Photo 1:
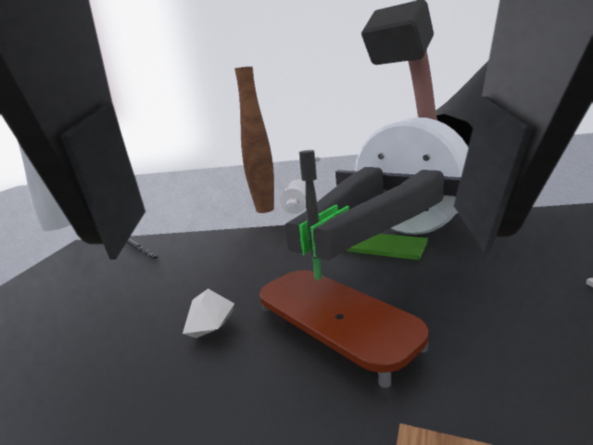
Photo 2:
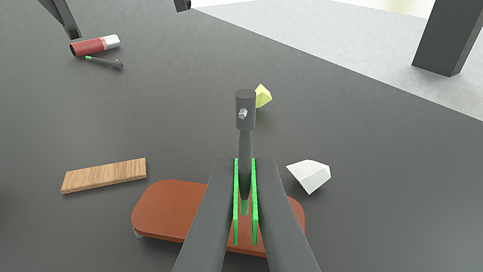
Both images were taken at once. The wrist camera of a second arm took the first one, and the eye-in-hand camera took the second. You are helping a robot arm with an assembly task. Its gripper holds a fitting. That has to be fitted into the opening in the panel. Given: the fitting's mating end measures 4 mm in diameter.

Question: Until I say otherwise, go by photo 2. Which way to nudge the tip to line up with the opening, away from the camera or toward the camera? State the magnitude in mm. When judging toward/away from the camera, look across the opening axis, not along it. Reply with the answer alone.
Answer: away, 15.7 mm
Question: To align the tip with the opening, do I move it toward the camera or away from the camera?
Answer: away
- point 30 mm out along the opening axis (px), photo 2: (201, 163)
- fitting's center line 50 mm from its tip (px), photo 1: (310, 188)
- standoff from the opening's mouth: 8.0 mm
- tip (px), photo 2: (244, 214)
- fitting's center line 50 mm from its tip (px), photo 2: (245, 134)
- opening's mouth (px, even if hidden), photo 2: (206, 203)
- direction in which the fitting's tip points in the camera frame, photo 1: [0.09, 0.94, 0.32]
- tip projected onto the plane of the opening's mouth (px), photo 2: (244, 224)
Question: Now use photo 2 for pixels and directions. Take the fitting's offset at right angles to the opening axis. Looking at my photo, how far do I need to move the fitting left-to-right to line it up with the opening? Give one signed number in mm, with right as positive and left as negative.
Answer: -20.1 mm
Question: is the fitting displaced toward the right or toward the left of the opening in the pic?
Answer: toward the right
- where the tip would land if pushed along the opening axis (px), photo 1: (319, 292)
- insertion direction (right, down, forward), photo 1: [0.11, 0.93, 0.34]
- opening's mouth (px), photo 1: (339, 316)
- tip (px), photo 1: (318, 279)
